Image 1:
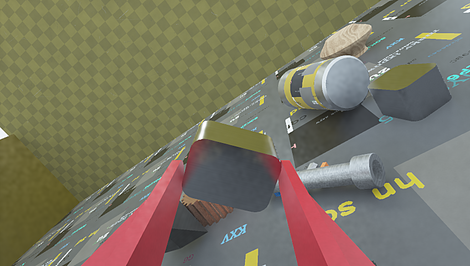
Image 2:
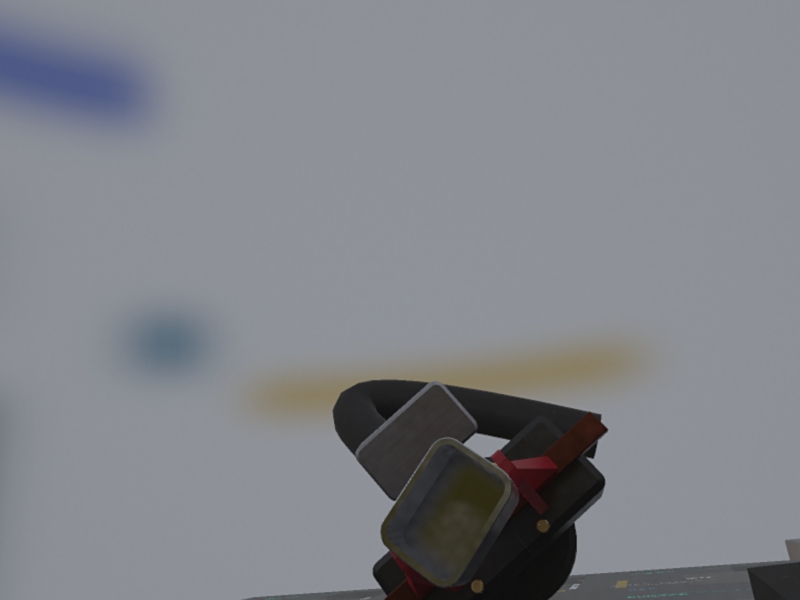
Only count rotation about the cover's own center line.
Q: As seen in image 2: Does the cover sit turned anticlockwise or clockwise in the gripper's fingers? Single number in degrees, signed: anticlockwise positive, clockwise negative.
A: 15.3

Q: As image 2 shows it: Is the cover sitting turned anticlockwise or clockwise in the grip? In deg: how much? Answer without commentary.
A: 15.3° anticlockwise

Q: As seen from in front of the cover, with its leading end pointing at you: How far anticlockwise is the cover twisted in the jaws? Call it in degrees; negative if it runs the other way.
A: 15.3

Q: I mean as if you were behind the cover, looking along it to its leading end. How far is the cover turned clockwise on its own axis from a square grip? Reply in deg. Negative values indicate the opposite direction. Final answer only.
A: 15.3

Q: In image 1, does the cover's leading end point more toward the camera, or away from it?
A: Away
